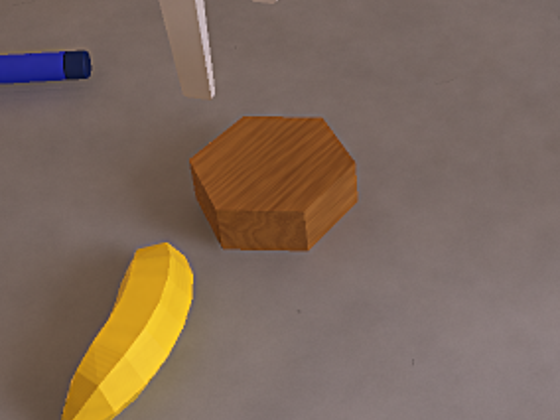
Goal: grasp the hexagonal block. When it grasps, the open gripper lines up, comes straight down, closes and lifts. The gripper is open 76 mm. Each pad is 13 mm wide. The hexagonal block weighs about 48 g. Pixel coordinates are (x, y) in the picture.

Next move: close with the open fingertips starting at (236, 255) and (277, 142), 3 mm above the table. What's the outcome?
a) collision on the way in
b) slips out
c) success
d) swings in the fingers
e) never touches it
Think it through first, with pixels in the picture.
Way in: clear.
The fingers overlap it by 20 mm from their tips.
Width at the pads: 64 mm
Once gripped, the pads press on it about 5° from head-on.
Weight: about 48 g
Center of mass: (274, 180), 8 mm horizontally from the middle of where it's gripped
The pads can hold that.
Answer: c
